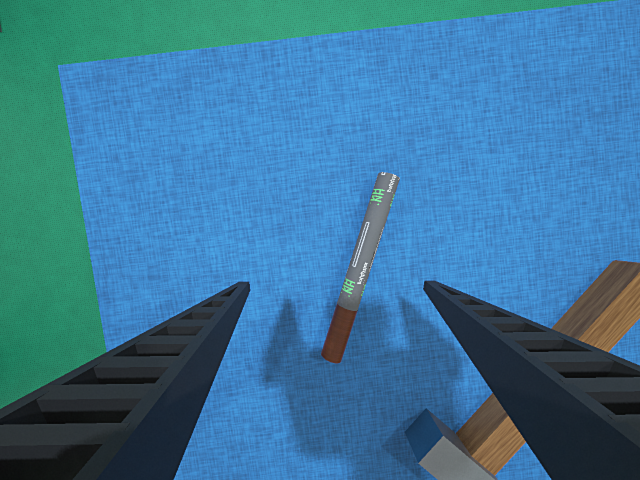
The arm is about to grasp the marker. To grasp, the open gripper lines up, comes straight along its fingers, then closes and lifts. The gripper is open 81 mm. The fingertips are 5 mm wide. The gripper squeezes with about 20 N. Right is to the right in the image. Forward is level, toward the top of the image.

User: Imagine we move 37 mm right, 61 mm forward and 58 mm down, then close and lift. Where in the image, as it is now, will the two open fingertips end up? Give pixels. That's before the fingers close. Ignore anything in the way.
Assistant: [325, 178] and [440, 178]

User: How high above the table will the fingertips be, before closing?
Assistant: 15 mm

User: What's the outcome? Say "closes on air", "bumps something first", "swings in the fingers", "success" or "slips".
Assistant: slips

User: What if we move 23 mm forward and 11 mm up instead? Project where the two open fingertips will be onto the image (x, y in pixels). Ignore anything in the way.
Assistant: [241, 237] and [436, 237]

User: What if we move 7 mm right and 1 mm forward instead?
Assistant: [265, 283] and [438, 282]
